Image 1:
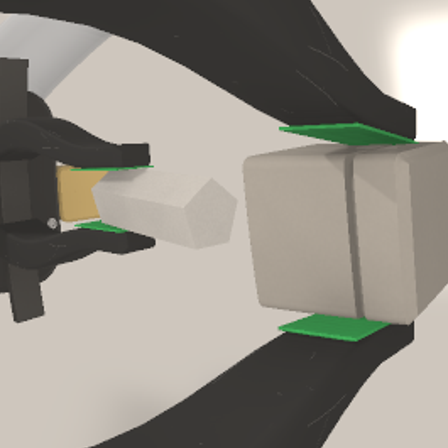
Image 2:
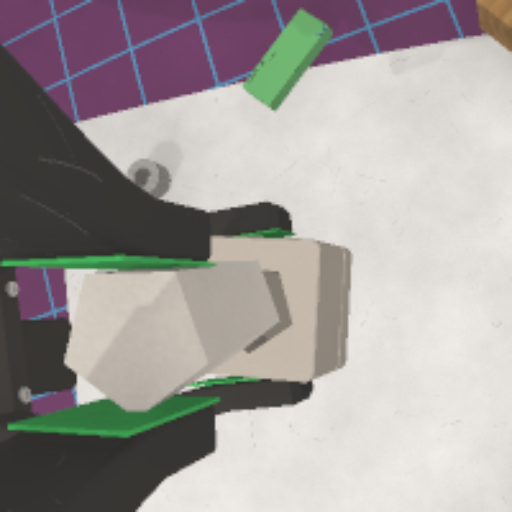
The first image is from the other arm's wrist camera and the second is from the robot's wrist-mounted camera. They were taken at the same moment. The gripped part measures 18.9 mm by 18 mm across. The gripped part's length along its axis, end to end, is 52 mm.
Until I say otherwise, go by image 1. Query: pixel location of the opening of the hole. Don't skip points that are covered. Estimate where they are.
(289, 219)
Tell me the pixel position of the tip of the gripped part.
(212, 215)
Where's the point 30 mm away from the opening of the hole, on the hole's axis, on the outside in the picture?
(194, 215)
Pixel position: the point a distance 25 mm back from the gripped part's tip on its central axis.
(159, 205)
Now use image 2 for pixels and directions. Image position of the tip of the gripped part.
(228, 305)
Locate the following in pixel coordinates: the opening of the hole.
(251, 307)
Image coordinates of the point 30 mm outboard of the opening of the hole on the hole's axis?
(197, 310)
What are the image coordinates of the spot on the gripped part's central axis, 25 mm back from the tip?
(192, 317)
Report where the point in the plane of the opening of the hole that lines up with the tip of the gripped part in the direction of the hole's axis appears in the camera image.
(276, 303)
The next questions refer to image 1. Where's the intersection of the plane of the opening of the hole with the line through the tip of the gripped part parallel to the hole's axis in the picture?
(304, 219)
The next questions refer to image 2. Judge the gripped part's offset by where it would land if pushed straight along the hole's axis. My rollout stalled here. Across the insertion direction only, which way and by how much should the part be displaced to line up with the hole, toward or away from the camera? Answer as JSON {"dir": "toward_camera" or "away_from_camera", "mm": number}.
{"dir": "away_from_camera", "mm": 5.9}
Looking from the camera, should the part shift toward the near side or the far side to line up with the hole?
Far side
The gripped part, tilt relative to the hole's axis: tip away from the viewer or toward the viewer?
away
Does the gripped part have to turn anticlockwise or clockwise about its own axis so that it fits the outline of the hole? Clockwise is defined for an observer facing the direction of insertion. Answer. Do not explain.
clockwise
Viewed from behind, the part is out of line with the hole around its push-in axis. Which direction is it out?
Counterclockwise
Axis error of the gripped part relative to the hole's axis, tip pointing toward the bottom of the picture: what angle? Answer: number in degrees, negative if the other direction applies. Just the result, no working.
-4.1
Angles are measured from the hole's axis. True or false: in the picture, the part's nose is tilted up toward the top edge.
True
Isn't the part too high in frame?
Yes
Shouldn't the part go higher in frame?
No
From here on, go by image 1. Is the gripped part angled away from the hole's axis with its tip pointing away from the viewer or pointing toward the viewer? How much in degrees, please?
6.8° toward
